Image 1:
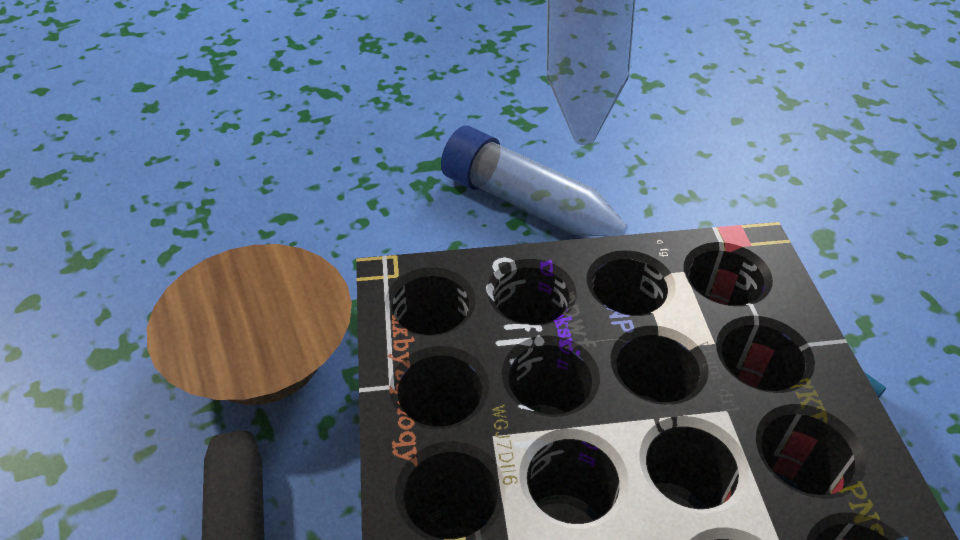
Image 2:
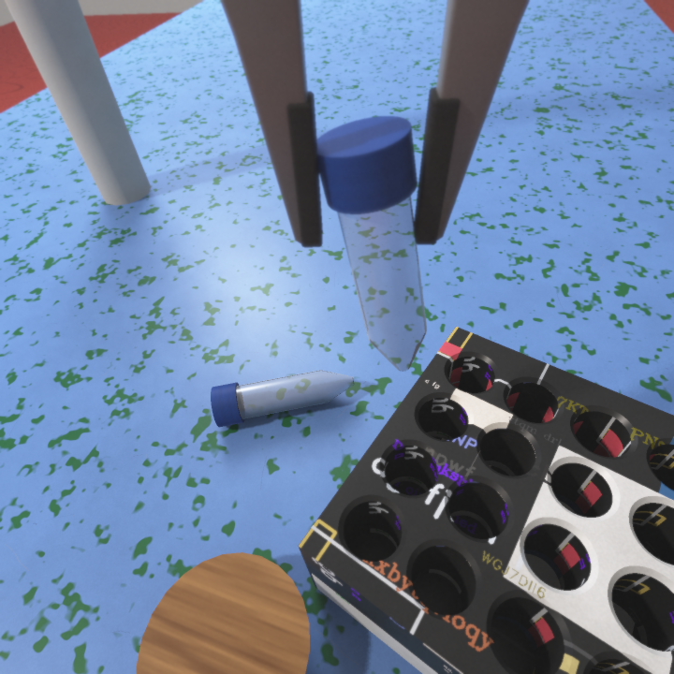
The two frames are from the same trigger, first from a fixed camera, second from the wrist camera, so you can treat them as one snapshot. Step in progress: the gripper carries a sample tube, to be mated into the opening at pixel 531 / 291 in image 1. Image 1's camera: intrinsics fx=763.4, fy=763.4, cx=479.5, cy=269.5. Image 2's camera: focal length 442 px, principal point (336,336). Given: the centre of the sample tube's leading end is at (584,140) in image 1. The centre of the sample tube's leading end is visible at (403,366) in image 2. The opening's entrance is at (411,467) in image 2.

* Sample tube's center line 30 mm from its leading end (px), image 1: (590,16)
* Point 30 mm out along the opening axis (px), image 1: (538,207)
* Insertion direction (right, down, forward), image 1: [0.00, 0.68, 0.73]
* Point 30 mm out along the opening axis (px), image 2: (415,425)
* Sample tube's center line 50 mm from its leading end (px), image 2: (379,238)
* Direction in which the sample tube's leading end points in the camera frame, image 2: [0.22, 0.72, 0.66]
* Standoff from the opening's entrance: 0.0389 m
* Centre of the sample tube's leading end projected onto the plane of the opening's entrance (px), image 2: (399,426)
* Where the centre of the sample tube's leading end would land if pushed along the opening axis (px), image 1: (569,253)

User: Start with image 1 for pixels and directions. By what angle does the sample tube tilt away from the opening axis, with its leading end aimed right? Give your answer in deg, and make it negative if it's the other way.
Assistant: +4

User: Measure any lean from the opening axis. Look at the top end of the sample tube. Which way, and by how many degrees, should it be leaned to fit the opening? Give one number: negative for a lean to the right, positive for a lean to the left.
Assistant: -4°

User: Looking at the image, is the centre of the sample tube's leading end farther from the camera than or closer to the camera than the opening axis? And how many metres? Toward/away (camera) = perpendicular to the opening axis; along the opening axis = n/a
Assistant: Farther, 0.0152 m

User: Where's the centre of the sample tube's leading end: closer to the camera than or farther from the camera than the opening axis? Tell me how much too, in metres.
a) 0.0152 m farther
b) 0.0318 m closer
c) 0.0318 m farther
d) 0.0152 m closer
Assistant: a

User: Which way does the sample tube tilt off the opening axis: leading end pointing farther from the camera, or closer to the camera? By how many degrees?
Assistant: Closer, 9 degrees

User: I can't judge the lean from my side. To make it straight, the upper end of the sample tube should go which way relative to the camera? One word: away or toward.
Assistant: toward

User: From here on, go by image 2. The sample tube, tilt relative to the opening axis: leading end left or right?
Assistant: Right

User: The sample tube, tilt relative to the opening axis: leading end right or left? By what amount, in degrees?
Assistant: Right, 9 degrees
